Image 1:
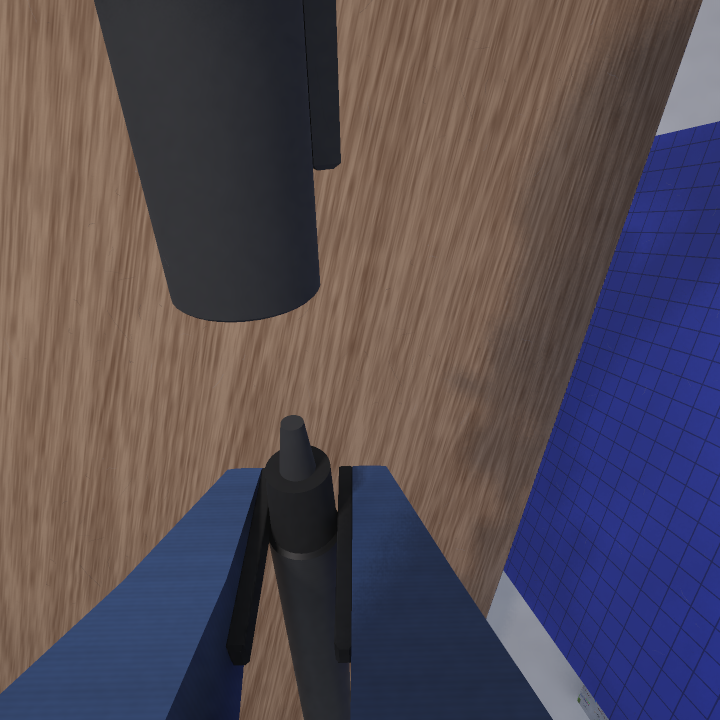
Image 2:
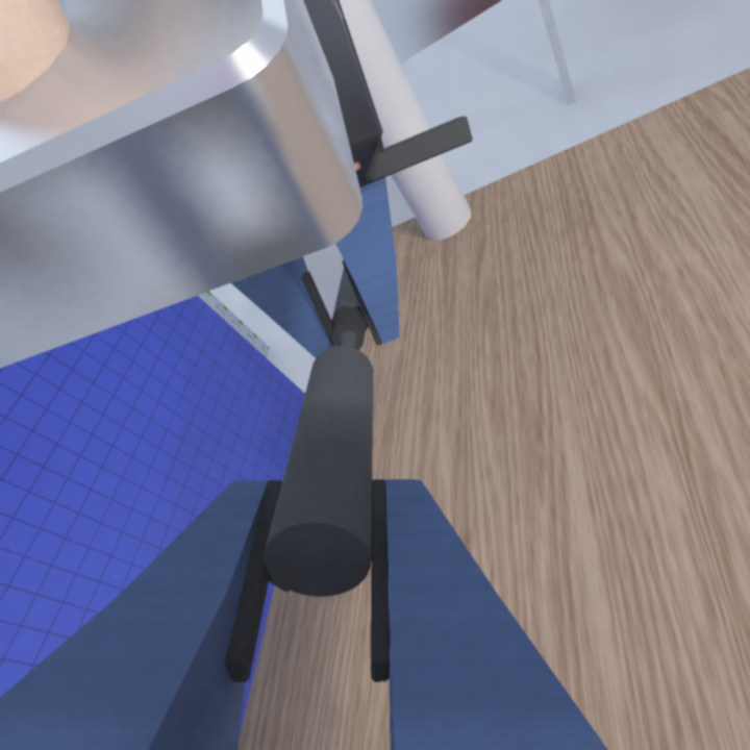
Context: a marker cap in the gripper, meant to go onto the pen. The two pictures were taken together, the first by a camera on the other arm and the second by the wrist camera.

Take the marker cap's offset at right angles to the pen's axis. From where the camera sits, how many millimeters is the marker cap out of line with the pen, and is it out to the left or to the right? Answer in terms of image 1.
2.7 mm, to the left

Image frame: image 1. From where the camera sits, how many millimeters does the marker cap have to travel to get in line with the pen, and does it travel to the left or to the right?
2.7 mm, to the right

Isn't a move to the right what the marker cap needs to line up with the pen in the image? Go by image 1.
Yes

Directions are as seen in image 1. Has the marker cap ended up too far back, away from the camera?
No
